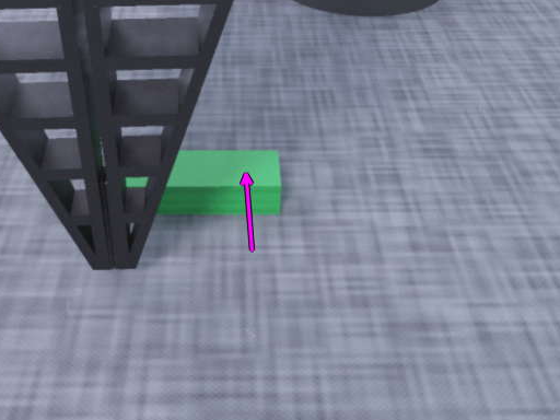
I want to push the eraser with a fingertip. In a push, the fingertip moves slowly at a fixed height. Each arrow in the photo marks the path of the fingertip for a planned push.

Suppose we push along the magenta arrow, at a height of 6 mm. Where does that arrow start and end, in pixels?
From [252, 249] to [246, 174]

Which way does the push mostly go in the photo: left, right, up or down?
up

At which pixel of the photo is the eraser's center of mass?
[200, 181]

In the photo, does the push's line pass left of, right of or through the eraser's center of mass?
Right of it

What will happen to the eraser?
It slides, and turns counterclockwise by about 35° (seen from above).
